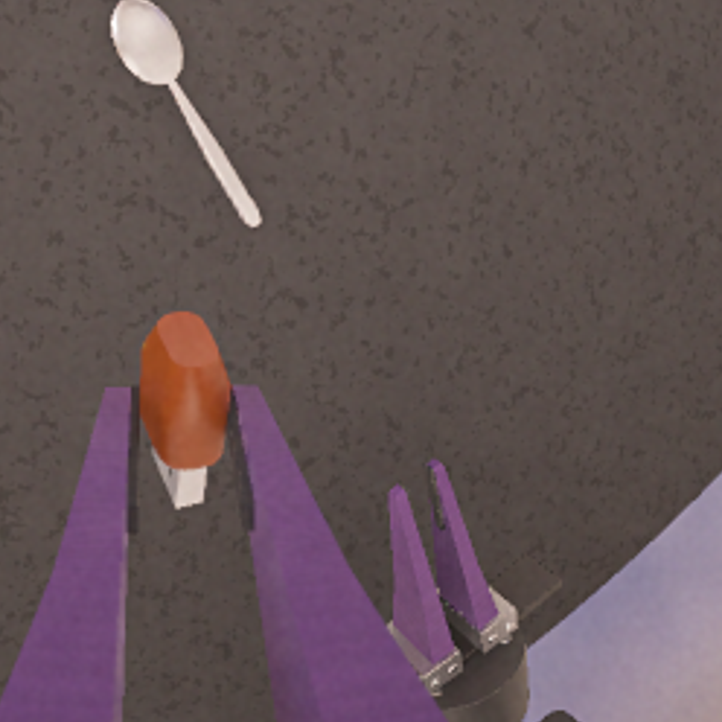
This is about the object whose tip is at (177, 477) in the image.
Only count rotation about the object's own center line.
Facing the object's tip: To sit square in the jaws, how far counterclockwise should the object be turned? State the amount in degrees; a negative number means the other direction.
17
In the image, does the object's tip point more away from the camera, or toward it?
Away
